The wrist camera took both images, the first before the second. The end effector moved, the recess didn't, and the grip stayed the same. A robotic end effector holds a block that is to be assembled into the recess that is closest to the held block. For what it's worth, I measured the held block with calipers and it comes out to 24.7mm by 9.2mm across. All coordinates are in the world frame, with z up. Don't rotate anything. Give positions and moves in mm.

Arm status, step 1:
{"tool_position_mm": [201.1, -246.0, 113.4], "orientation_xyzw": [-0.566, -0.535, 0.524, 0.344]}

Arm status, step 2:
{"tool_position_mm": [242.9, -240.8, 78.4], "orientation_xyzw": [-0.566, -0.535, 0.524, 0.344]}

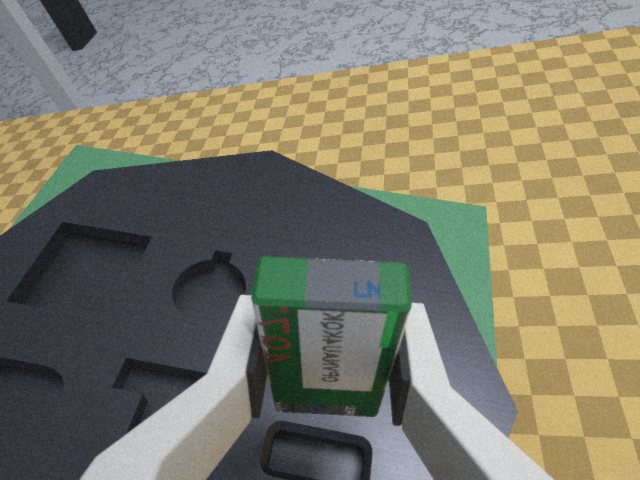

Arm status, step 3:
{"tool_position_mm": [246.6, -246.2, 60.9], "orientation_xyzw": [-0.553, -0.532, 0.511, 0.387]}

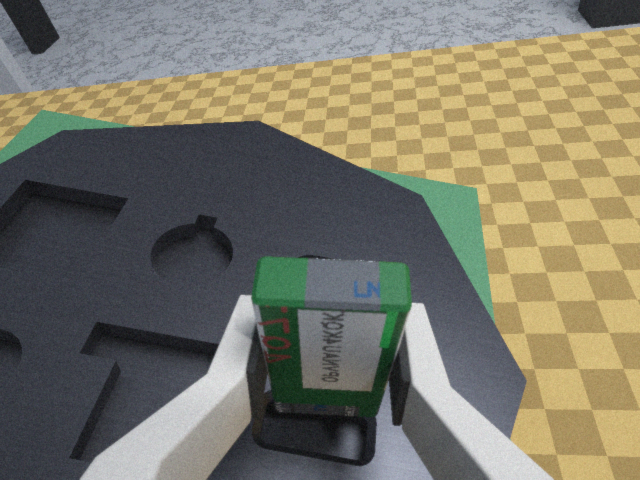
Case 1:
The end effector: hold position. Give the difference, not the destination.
[0.0, 0.0, 0.0]

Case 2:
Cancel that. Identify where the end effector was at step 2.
[242.9, -240.8, 78.4]

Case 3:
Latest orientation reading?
[-0.553, -0.532, 0.511, 0.387]
